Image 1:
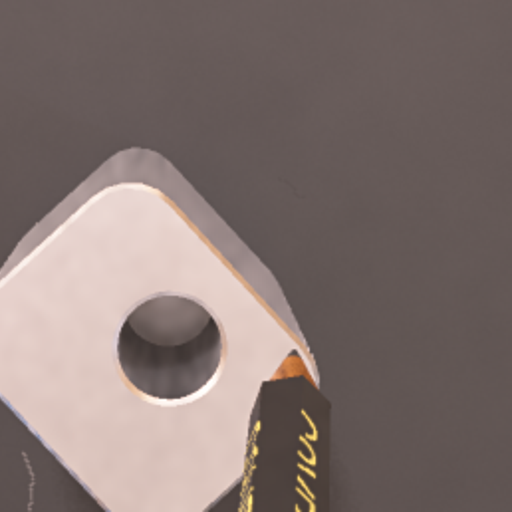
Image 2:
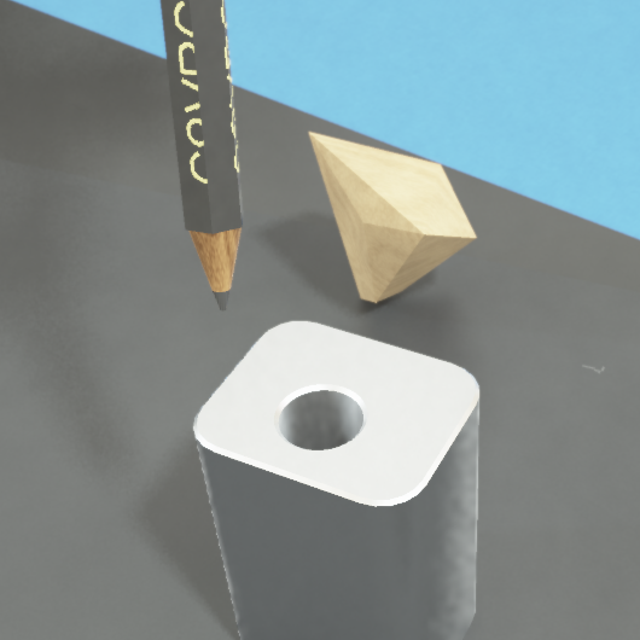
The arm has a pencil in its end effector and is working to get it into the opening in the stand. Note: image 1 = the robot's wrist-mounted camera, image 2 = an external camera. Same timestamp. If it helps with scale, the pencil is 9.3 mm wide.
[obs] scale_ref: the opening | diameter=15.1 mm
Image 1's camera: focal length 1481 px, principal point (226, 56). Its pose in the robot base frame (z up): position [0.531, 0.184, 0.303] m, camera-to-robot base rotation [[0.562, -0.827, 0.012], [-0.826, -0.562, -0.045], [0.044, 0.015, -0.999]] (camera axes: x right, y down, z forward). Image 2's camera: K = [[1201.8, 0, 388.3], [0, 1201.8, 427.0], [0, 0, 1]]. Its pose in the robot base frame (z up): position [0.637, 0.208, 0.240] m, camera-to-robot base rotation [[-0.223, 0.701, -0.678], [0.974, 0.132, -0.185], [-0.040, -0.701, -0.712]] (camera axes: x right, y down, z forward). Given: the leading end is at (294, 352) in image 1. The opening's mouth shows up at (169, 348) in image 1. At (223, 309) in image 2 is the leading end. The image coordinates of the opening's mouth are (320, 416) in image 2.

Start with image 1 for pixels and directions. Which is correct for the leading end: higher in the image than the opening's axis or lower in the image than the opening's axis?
higher
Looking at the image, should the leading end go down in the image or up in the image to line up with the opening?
down
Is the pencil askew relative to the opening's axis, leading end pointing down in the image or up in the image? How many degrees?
16 deg up
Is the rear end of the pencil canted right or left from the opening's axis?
left
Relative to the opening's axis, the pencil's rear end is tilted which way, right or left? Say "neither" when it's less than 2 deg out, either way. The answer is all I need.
left
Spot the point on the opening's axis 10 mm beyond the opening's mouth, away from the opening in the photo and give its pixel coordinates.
(170, 364)
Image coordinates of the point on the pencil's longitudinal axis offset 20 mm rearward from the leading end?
(288, 441)
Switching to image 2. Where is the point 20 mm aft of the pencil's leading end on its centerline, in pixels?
(210, 178)
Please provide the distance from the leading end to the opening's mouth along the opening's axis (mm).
34.8
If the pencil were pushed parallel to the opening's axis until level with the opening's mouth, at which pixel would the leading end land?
(251, 466)
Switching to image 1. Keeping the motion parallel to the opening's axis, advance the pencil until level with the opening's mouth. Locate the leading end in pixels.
(272, 300)
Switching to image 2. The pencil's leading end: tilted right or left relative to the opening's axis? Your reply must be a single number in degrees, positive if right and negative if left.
-3
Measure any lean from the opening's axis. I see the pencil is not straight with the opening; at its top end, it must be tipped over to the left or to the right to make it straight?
It must be tipped to the left.
